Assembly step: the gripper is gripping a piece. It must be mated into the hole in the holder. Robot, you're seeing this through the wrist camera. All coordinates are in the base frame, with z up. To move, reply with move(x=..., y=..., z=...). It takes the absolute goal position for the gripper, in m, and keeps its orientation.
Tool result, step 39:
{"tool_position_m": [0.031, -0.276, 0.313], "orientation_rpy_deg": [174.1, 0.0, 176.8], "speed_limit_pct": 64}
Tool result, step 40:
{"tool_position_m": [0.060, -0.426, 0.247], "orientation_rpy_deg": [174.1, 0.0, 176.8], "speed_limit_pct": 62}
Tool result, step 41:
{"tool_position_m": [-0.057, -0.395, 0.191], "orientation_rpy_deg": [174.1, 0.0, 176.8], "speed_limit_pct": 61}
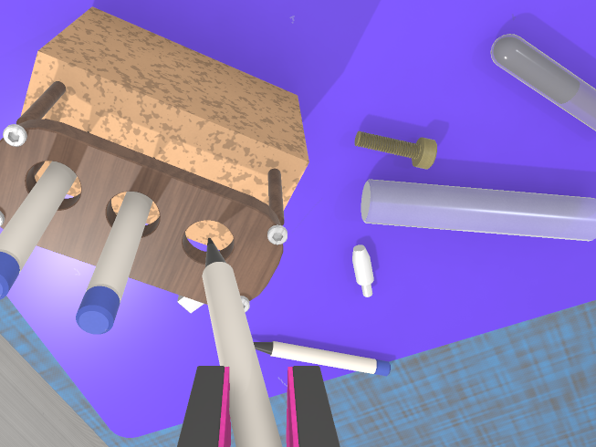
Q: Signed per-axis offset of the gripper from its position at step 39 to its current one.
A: [-0.088, -0.119, -0.122]
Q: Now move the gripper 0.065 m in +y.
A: move(x=-0.057, y=-0.330, z=0.191)
